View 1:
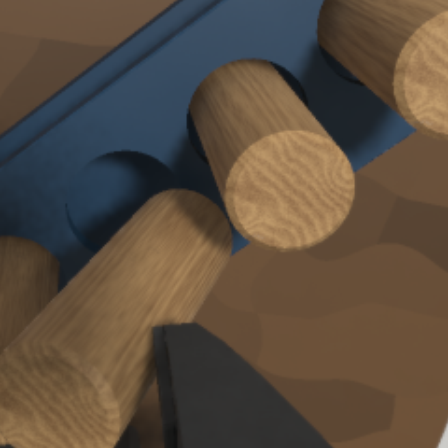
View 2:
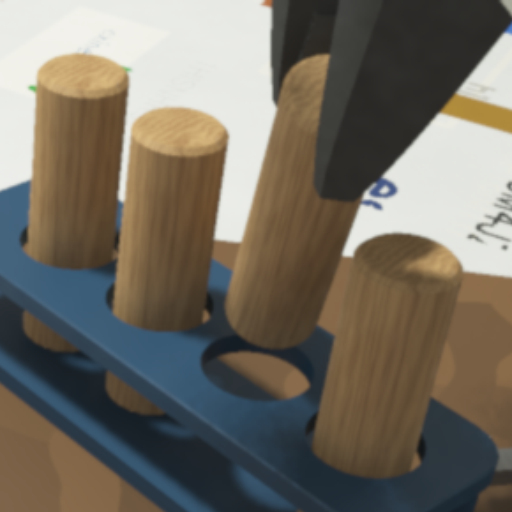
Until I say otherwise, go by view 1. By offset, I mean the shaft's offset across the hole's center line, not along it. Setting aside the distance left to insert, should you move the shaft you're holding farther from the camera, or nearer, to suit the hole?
Nearer
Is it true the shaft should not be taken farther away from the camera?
Yes
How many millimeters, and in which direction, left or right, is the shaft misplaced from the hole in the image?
9.8 mm, right
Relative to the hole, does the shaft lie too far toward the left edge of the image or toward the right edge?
It lies too far toward the right edge.
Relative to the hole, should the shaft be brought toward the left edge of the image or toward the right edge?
It should be brought toward the left edge.
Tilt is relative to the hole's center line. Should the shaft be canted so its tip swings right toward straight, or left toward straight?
Left
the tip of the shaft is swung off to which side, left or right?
right
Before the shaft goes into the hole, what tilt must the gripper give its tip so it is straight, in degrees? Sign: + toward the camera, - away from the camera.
+5°
